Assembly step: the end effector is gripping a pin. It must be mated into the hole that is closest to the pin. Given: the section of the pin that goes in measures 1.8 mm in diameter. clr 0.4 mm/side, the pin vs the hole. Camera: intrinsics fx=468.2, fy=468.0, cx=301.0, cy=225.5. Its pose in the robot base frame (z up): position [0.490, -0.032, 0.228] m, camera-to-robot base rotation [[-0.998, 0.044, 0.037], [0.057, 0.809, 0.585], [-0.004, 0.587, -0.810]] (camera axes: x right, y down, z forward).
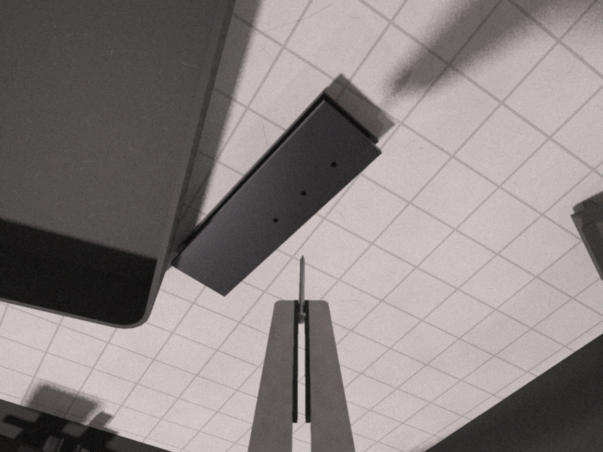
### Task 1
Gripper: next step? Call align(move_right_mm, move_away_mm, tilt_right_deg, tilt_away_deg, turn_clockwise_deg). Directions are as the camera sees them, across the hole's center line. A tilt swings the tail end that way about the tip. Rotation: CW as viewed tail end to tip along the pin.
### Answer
align(0.3, 0.4, 1, 0, 0)

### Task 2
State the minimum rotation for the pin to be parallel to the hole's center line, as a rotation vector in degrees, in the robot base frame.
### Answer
[0, -1, 0]

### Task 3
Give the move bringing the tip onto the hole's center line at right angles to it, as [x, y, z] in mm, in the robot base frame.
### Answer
[-0.3, 0.4, 0.0]
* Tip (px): [302, 255]
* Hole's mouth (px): [303, 193]
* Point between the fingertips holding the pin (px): [301, 303]
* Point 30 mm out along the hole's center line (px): [303, 236]
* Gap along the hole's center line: 41.6 mm
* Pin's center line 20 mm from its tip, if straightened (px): [302, 294]
